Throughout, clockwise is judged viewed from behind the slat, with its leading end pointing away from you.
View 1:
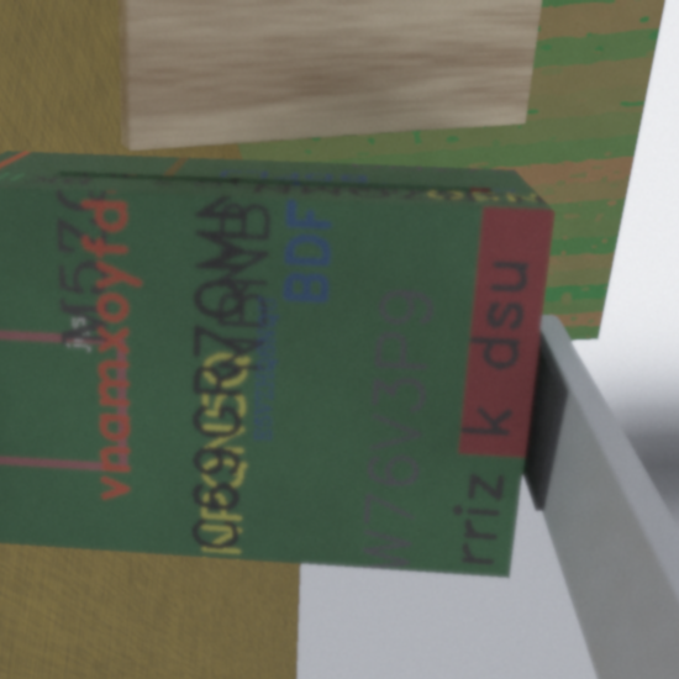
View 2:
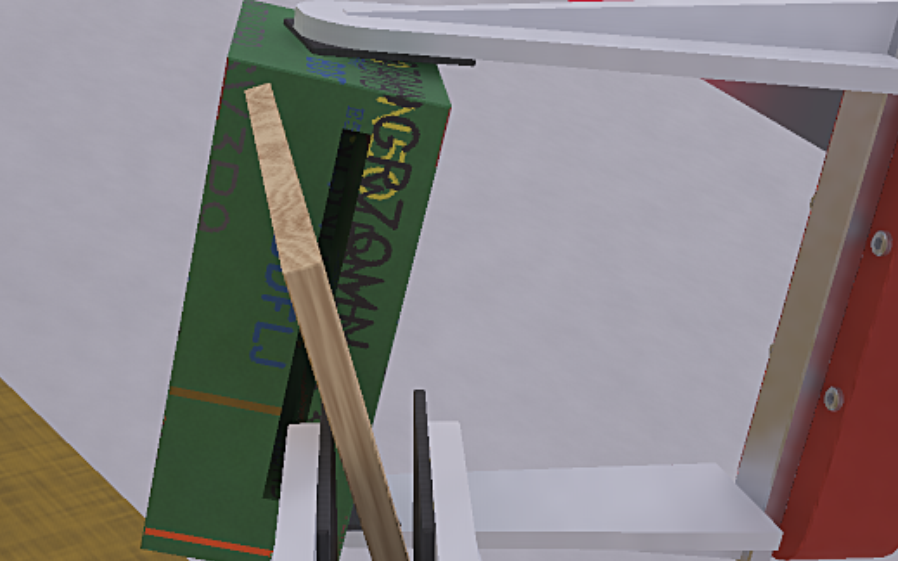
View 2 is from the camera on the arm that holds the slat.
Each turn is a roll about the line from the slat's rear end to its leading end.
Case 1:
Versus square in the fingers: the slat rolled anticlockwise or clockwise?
Anticlockwise
